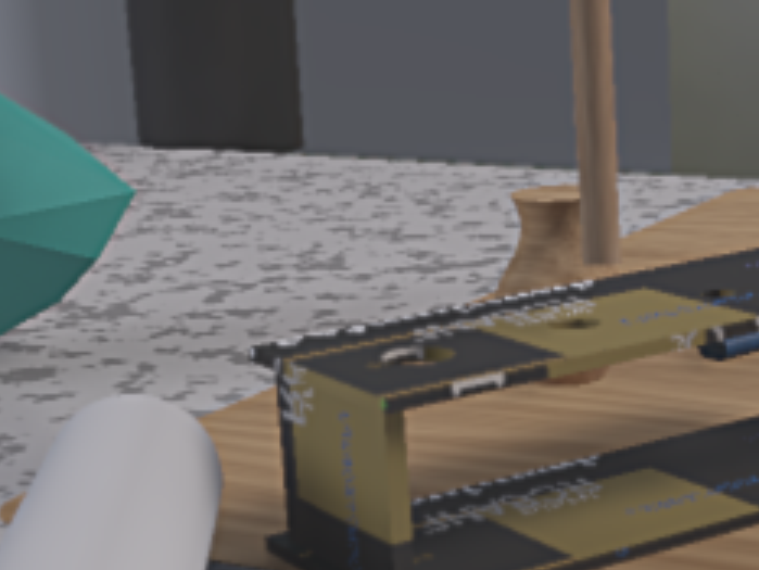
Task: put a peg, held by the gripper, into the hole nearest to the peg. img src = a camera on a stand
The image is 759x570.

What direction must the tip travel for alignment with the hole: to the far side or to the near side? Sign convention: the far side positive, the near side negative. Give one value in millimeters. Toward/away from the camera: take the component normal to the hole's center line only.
2.0
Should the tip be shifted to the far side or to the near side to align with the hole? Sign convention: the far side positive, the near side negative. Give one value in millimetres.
2.0
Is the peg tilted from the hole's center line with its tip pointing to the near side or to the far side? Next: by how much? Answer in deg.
8 degrees to the near side
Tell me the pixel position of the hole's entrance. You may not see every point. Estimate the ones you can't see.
[574, 323]
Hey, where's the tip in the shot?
[602, 264]
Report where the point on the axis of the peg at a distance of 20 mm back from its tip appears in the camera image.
[594, 116]
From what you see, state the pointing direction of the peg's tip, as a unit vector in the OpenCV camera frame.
[0.07, 0.99, 0.13]
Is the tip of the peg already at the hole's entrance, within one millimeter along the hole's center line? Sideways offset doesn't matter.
No
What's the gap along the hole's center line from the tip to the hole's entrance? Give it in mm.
8.6 mm
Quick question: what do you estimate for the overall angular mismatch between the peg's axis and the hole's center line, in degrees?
8
